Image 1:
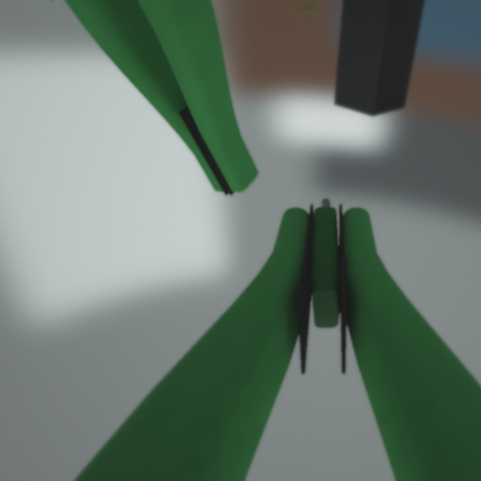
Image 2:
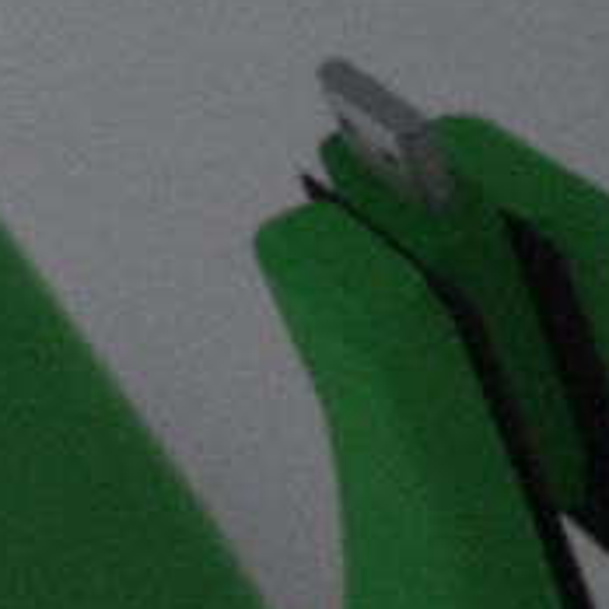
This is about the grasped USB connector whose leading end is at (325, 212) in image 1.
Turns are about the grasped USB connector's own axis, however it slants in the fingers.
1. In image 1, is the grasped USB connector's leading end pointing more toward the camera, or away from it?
Away
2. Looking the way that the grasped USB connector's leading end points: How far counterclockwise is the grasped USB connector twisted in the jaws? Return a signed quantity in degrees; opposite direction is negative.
+2
